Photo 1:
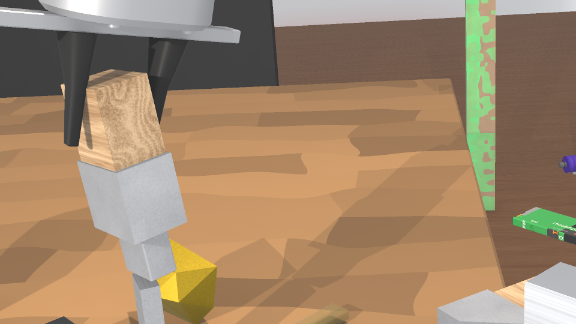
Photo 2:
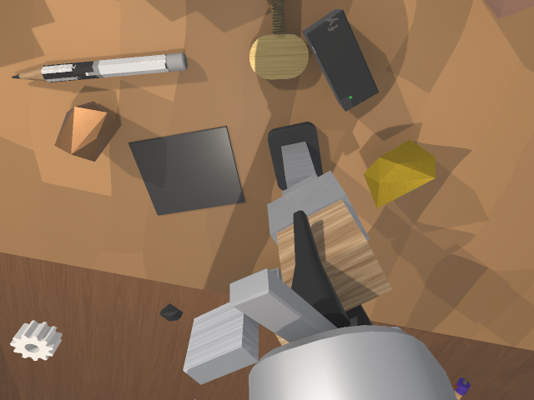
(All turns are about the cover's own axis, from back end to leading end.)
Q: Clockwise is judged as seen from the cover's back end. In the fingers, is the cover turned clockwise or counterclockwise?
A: Clockwise

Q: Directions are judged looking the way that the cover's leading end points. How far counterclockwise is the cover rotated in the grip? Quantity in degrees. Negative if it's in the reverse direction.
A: -5

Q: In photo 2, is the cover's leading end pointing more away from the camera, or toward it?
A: Away
